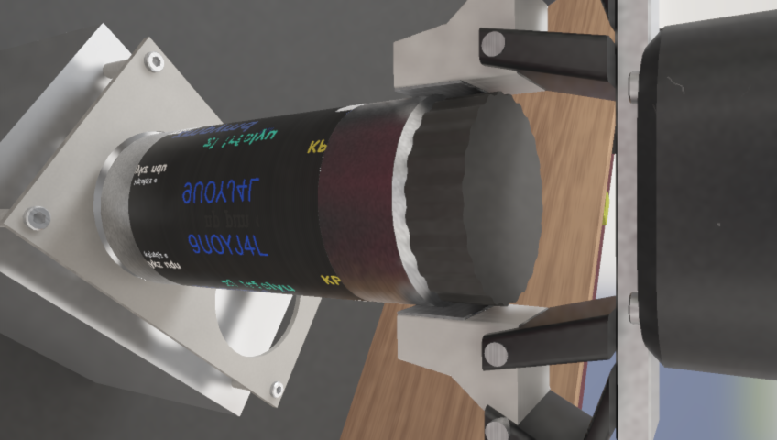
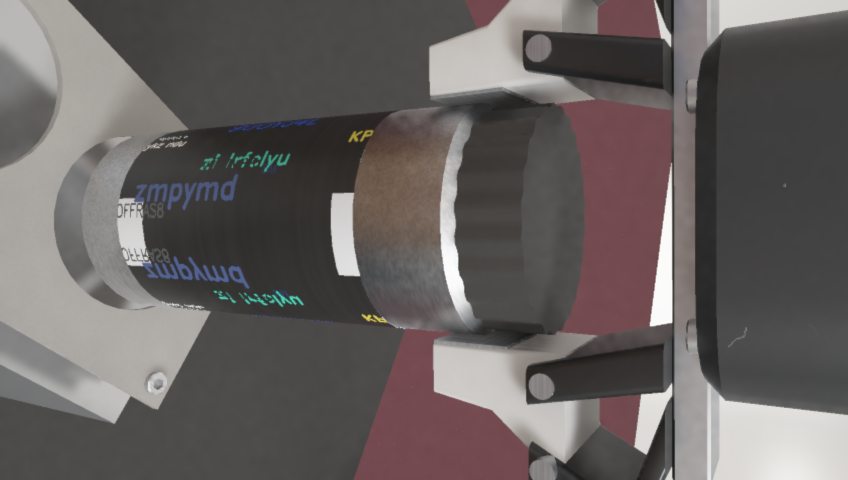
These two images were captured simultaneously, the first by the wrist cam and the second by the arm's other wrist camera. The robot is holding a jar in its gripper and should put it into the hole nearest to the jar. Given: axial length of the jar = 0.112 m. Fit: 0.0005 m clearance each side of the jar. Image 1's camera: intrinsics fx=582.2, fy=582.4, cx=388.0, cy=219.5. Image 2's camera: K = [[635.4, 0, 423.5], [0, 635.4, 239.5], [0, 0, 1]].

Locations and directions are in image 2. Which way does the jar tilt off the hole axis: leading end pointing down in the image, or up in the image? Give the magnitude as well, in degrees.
1 degree up
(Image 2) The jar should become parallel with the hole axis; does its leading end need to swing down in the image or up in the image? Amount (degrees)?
1 degree down
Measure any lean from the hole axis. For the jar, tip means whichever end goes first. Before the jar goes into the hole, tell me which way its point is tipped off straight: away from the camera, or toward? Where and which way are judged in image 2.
Toward
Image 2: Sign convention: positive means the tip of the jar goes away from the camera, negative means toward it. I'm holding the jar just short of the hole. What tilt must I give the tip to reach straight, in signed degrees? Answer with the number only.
3
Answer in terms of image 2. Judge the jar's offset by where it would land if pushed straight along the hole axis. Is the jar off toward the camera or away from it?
away
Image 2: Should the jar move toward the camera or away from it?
toward
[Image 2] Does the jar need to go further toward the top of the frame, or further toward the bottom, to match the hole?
Further toward the bottom
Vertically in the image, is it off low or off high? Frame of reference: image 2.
High
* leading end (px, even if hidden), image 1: (168, 208)
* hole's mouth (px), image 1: (163, 206)
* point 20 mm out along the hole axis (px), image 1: (208, 205)
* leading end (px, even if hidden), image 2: (156, 220)
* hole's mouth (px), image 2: (140, 223)
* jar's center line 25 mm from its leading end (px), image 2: (224, 220)
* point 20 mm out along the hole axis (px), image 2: (190, 222)
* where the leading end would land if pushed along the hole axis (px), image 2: (146, 220)
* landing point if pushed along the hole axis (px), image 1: (158, 208)
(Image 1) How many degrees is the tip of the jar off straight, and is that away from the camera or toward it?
3°, away from the camera
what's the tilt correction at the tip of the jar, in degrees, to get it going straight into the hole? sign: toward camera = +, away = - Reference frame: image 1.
+3°
